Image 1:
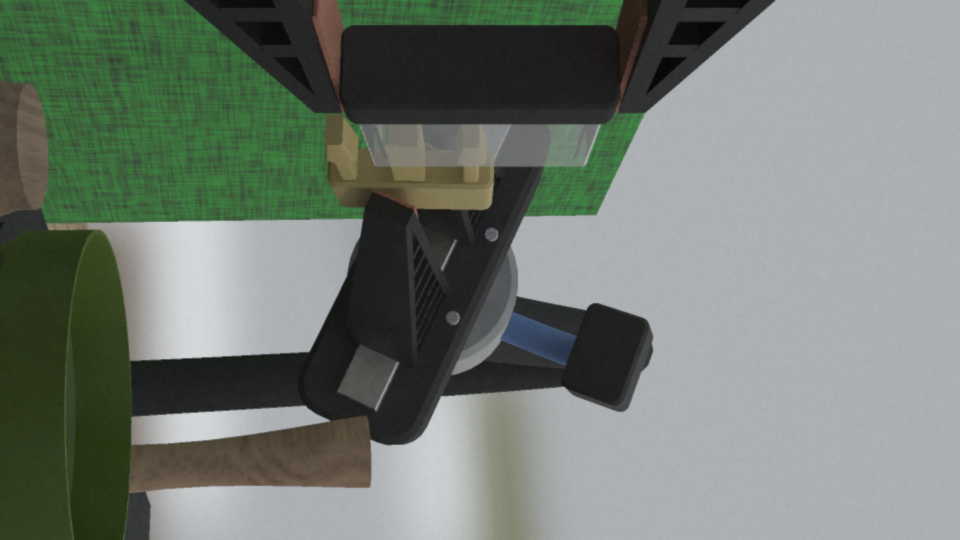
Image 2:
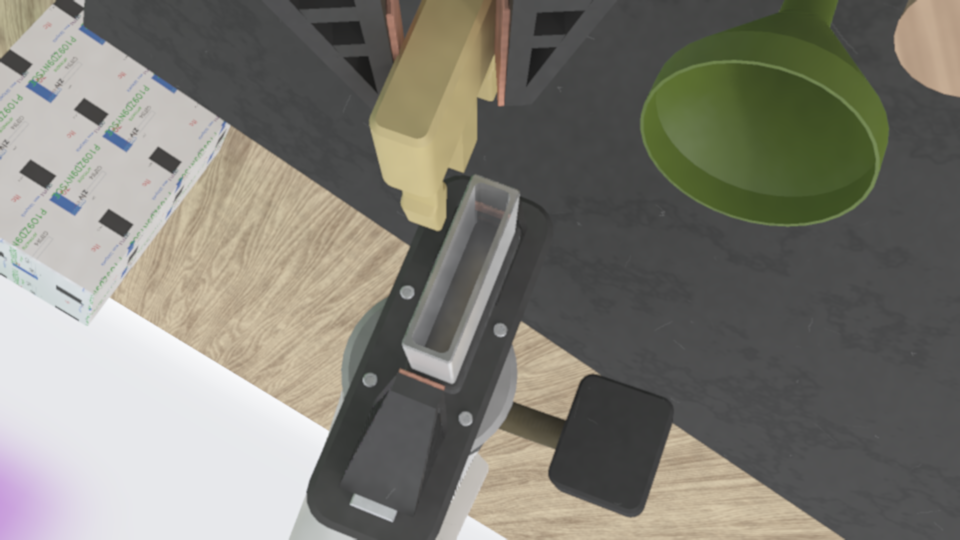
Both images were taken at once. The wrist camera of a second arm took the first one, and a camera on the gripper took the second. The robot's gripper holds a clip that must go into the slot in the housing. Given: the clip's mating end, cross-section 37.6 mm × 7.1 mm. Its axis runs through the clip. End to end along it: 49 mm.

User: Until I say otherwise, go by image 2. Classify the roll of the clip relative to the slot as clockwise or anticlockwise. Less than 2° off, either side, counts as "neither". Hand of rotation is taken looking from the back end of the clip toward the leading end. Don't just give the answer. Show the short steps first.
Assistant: Across its leading end, its midline runs from (437, 146) to (470, 157)
Matched to the slot, that would run from (437, 145) to (470, 157)
So it's rolled about 1° anticlockwise
Answer: neither
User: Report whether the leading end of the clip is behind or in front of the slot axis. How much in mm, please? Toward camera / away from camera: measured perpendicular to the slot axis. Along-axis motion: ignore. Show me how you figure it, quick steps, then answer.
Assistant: Image 2: leading end at (453, 151), slot at (462, 265)
Image 1: leading end at (402, 131), slot at (480, 139)
Let g be the gap along the axis, d the offset away from image 2's camera, and s the offset to the right in image 2
s ≈ -0.2 mm
In image 2 it looks 23.1 mm out along the axis: 0.28 g + 0.96 d = 23.1
In image 1 it looks -1.8 mm out along the axis: 0.33 g - 0.4 d + 0.86 s = -1.8
Solving: g = 17.9 mm, d = 18.8 mm
Answer: 18.8 mm behind
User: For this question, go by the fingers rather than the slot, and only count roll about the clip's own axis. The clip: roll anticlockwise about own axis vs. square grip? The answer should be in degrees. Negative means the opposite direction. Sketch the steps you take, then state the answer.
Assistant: Across its leading end, its midline runs from (437, 146) to (470, 157)
Square in the fingers, that would run from (436, 152) to (471, 150)
So it's rolled about 24° clockwise
Answer: -24
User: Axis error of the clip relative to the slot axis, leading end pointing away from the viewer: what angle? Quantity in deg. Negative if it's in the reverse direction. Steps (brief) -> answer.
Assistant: If it were straight, the clip would be seen about 23° from end-on
It's seen about 24° from end-on
Its back end leans 24 - 23 = 1° away from the viewer, so its leading end points toward the viewer
Answer: -1
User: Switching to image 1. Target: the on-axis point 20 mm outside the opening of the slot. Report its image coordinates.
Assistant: (480, 169)
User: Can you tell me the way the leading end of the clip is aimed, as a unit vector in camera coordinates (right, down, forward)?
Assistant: [0.01, -0.19, -0.98]
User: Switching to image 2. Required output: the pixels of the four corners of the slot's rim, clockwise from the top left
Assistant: (476, 180), (512, 193), (446, 355), (409, 341)
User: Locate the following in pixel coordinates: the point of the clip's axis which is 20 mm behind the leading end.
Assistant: (451, 107)
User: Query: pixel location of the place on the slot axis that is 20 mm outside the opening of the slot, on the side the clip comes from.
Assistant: (460, 237)
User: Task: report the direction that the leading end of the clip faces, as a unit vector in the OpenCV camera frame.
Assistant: [0.00, 0.28, 0.96]
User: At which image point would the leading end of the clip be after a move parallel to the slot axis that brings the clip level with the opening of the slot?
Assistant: (455, 184)
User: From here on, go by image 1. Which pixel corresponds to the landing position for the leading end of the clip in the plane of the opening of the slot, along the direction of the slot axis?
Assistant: (395, 100)
